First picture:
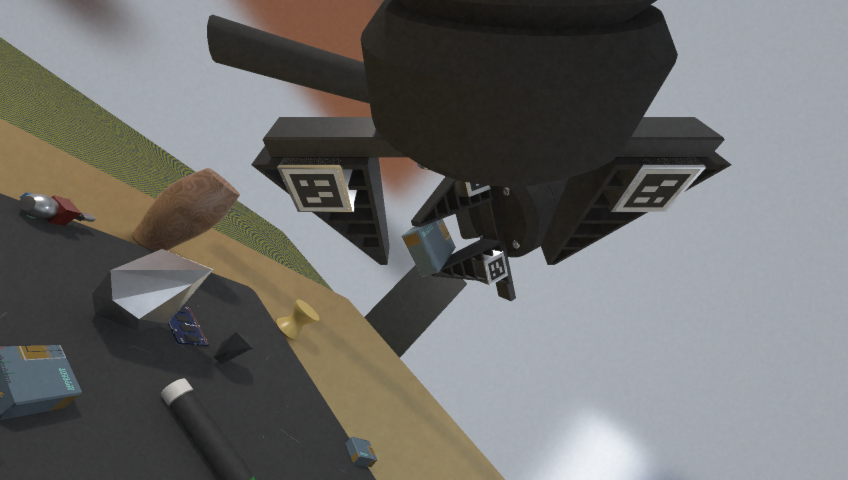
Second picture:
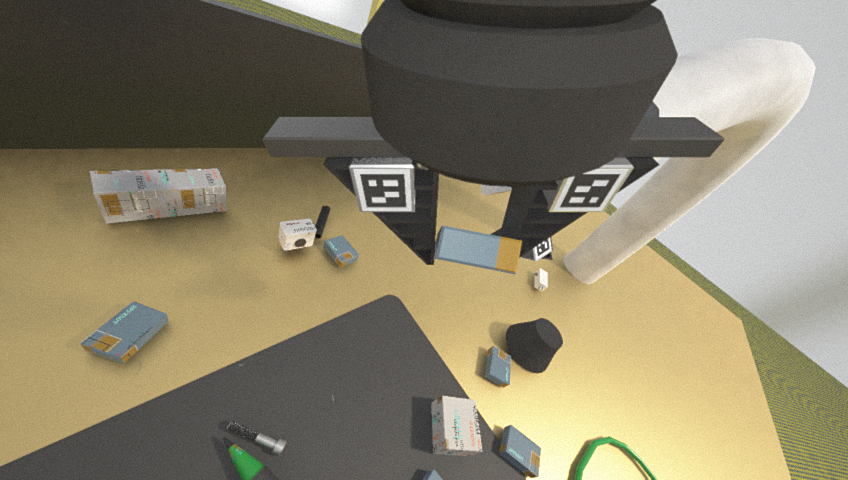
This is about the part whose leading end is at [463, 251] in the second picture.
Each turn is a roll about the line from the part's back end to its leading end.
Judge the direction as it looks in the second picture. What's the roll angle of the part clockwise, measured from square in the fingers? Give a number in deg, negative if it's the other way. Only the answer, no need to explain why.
11
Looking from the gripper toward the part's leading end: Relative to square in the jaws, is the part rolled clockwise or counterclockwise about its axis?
Clockwise
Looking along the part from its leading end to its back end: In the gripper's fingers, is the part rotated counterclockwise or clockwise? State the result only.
Counterclockwise
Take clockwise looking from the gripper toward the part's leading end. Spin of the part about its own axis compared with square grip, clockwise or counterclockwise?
Clockwise
